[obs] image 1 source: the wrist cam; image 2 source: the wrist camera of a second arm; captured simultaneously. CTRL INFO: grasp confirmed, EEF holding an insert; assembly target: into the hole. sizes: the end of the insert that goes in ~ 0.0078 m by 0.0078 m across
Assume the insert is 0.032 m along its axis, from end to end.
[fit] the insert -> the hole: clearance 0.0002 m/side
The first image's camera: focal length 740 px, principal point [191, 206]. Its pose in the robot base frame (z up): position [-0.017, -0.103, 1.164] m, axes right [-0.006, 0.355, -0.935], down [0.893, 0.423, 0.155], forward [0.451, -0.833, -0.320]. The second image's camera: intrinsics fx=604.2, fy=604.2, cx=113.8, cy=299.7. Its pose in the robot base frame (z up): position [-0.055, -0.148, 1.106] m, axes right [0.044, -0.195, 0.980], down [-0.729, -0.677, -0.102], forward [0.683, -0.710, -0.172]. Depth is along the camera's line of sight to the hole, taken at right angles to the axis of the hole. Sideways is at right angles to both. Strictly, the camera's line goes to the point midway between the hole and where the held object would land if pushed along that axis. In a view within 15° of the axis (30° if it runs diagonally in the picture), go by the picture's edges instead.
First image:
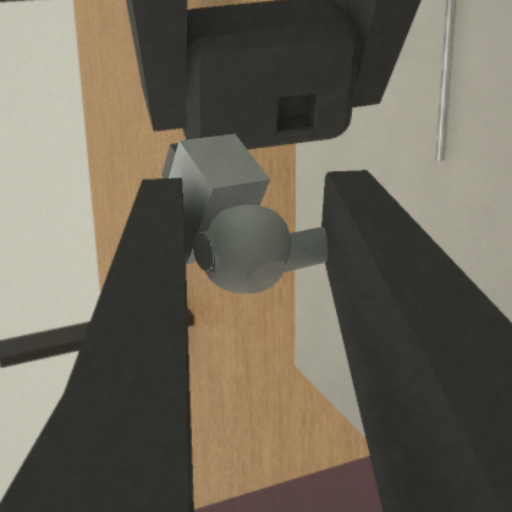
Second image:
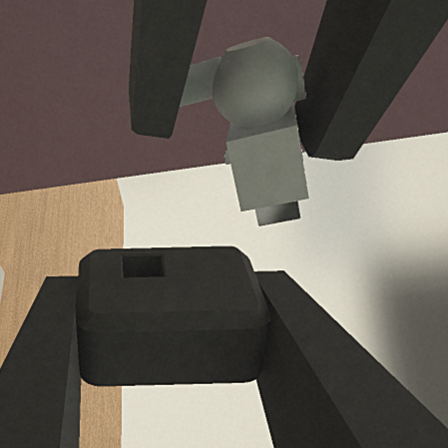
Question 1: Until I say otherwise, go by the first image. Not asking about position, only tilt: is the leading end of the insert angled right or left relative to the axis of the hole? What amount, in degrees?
Left, 11°
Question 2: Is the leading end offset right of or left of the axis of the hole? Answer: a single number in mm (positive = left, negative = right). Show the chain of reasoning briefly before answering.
Leading end at [182, 157], hole at [297, 113]
Gap along the axis ≈ 10.6 mm
Pushed straight in, it lands at [173, 128]
Its miss has a component of 118.9 px left
Scale that way ≈ 4.88 px/mm
Offset = 118.9 / 4.88 = 24.4 mm
Answer: 24.4
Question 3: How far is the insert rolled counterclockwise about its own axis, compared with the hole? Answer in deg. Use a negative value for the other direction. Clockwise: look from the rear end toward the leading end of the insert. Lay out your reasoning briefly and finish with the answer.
Across its leading end, its midline runs from [164, 159] to [199, 154]
Matched to the hole, that would run from [164, 162] to [200, 151]
So it's rolled about 13° clockwise
Answer: -13
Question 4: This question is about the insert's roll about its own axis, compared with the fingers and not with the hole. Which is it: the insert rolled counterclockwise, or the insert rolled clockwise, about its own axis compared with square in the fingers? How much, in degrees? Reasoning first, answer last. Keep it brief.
Across its leading end, its midline runs from [164, 159] to [199, 154]
Square in the fingers, that would run from [164, 163] to [200, 150]
So it's rolled about 17° clockwise
Answer: Clockwise, 17°
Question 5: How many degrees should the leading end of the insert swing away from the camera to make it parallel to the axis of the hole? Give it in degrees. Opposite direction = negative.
15
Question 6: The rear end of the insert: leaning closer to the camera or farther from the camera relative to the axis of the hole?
Farther
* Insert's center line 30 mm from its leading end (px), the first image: [260, 269]
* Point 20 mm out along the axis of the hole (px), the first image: [329, 167]
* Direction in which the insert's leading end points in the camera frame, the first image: [-0.44, -0.67, 0.59]
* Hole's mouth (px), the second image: [142, 265]
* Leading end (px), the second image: [279, 215]
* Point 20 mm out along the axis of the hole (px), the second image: [143, 173]
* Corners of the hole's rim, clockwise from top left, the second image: [122, 255], [160, 254], [164, 275], [123, 276]
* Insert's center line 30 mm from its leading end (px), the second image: [249, 54]
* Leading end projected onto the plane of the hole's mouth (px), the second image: [271, 262]
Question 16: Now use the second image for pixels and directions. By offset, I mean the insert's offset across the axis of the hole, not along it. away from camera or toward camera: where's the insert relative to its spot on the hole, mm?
away from camera, 4.8 mm
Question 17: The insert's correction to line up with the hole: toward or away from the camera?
Toward
